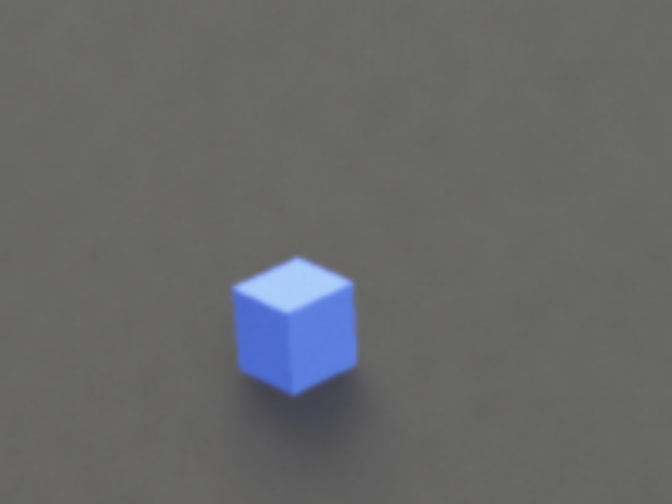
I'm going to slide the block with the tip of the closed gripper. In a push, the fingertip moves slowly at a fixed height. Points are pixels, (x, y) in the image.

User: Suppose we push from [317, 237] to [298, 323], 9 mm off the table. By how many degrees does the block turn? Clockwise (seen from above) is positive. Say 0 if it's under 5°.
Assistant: 0
